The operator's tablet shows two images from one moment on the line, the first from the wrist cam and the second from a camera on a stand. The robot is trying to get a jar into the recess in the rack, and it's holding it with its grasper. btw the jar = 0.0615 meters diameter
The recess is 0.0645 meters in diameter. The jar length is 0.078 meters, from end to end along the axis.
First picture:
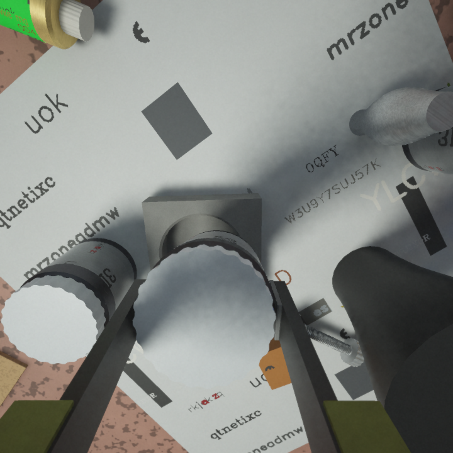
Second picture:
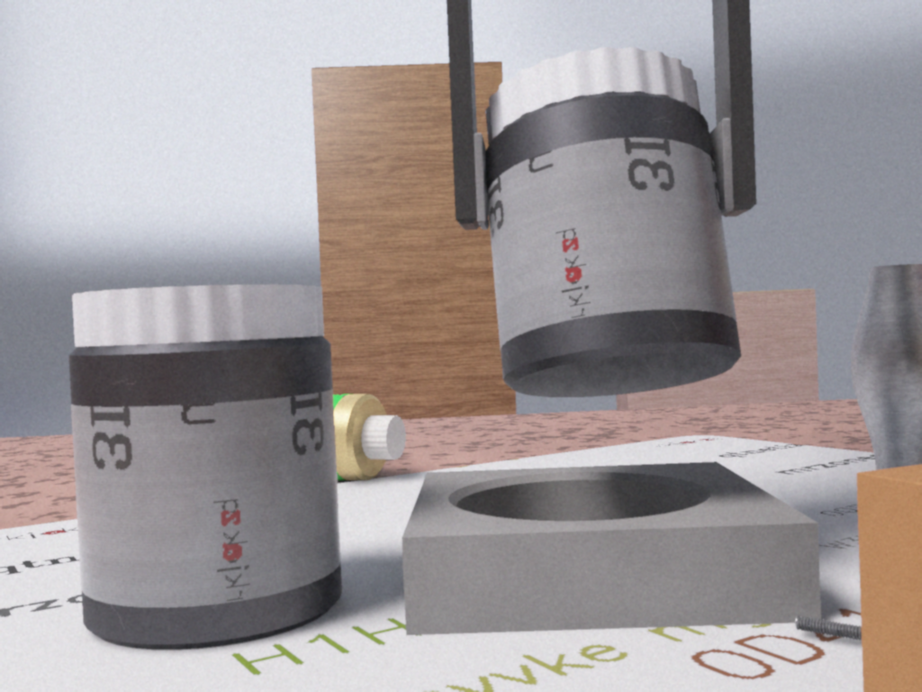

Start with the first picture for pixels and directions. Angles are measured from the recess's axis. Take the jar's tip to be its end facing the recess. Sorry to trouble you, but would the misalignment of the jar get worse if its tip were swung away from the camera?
Yes
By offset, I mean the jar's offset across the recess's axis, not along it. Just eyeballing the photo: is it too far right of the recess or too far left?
It's too far right.
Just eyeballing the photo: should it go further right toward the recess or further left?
It should go further left.
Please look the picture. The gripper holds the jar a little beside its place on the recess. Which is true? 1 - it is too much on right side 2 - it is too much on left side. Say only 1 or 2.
1
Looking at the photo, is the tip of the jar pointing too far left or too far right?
It's pointing too far right.
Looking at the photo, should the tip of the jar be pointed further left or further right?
It should be pointed further left.
